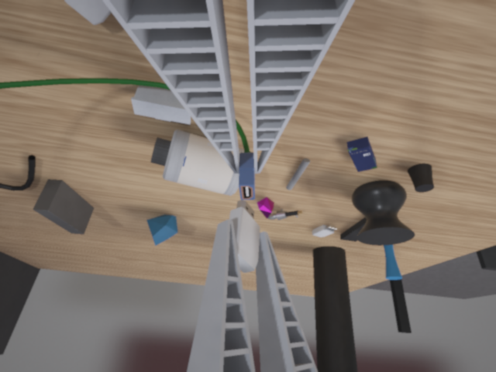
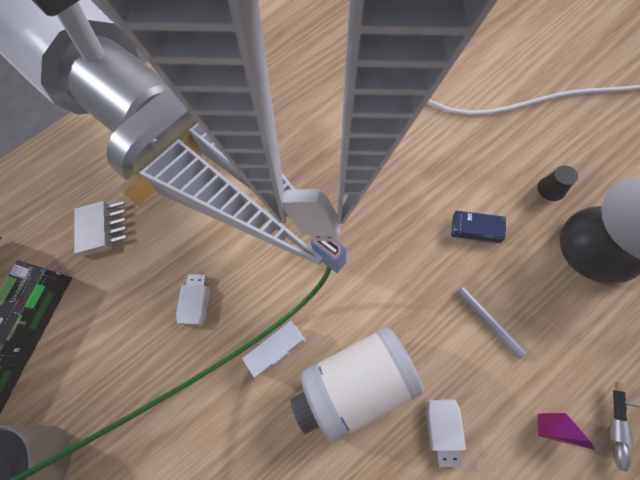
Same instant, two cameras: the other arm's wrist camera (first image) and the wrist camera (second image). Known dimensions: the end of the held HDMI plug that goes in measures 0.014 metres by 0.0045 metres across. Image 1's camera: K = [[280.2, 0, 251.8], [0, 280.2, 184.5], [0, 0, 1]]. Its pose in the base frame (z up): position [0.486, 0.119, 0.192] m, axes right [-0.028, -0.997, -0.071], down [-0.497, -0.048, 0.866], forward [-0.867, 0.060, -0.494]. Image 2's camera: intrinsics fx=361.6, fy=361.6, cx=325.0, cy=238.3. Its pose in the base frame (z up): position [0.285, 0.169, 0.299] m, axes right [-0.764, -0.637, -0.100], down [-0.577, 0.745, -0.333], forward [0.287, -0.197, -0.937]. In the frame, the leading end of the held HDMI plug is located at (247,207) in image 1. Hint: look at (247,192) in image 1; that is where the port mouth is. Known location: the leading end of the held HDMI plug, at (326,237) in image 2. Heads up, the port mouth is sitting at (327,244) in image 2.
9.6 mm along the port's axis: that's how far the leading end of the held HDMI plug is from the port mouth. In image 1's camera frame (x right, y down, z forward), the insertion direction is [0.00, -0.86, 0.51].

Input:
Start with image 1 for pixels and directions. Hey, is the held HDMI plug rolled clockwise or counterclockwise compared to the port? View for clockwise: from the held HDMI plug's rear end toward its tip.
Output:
counterclockwise
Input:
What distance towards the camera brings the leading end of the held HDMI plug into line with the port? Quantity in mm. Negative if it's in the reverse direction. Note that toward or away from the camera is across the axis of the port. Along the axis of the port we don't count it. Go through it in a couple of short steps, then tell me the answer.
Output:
Image 1: tip at (247,207), port at (247,192)
Image 2: tip at (326,237), port at (327,244)
Let g be the gap along the axis, d the offset away from image 1's camera, and s the offset to the right in image 1
s ≈ 0.0 mm
In image 1 it looks 8.4 mm out along the axis: 0.88 g + 0.48 d = 8.4
In image 2 it looks 3.7 mm out along the axis: 0.38 g - 0.71 d + 0.59 s = 3.7
Solving: g = 9.6 mm, d = -0.1 mm
Answer: -0.1
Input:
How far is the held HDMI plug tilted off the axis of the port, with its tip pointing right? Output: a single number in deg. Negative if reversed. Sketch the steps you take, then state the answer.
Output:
Tip at (247,207)
30 mm back along its center line: (242,251)
If it were straight, that would be at (246,258)
The difference has a component of 4.4 px left
At about 1.93 px/mm, that's 4.4 / 1.93 = 2.3 mm
Its rear end leans asin(2.3 / 30) = 4° that way, so its tip points right
Answer: 4
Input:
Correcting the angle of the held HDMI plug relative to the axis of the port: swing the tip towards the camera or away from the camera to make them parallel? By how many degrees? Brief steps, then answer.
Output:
If it were straight, the held HDMI plug would be seen about 64° from end-on
It's seen about 48° from end-on
Its rear end leans 64 - 48 = 16° towards the camera, so its tip points away from the camera
Answer: 16° towards
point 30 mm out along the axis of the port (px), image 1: (246,240)
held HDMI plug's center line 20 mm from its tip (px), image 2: (313,216)
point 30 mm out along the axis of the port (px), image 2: (324,220)
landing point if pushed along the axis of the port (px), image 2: (327,244)
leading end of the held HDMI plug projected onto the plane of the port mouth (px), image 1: (247,192)
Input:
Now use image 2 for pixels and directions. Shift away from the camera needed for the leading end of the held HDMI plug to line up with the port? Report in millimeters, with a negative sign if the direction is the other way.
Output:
0.0
